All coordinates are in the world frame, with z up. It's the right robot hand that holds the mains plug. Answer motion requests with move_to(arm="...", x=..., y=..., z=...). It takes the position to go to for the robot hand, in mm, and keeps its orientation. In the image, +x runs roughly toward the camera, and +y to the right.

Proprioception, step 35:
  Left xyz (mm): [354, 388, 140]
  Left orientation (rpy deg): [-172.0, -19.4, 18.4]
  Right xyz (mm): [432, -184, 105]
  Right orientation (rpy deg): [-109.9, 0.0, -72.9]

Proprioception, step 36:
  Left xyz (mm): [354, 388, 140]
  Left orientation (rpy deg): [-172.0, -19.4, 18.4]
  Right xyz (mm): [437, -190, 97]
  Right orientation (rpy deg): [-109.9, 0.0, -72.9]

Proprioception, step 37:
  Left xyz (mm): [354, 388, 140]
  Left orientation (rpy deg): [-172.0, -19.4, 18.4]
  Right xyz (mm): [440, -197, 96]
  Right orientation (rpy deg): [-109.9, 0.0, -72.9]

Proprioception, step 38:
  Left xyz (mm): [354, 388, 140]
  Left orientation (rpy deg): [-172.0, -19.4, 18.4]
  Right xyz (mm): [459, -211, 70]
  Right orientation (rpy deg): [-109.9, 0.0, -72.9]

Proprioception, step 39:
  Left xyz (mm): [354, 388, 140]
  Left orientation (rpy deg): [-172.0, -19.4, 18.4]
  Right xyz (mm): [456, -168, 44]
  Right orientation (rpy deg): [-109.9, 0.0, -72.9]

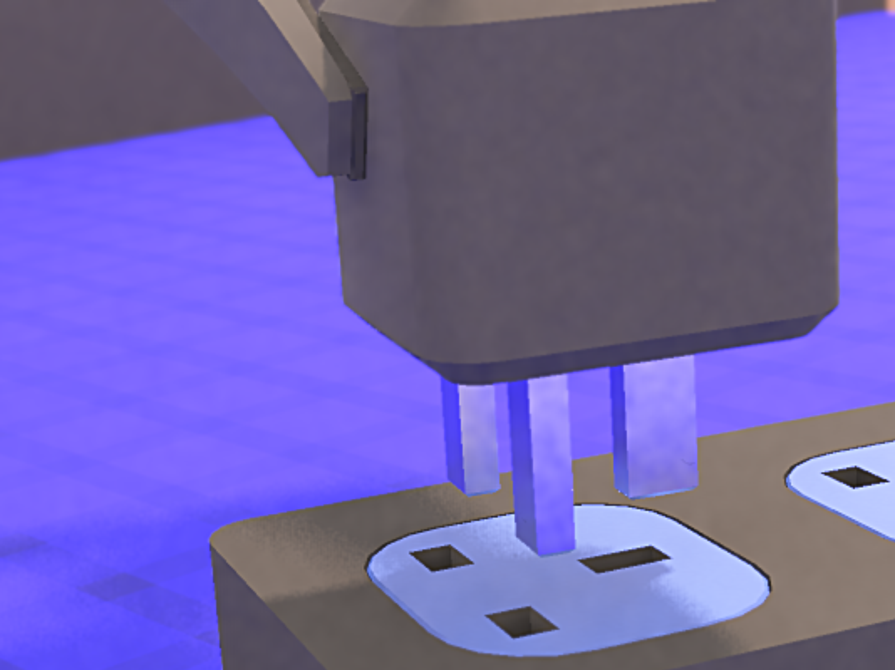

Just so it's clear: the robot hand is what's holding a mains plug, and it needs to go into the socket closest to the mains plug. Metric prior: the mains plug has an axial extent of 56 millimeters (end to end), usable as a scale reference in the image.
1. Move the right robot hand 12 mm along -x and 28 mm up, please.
move_to(arm="right", x=444, y=-168, z=72)

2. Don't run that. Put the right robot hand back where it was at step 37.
move_to(arm="right", x=440, y=-197, z=96)
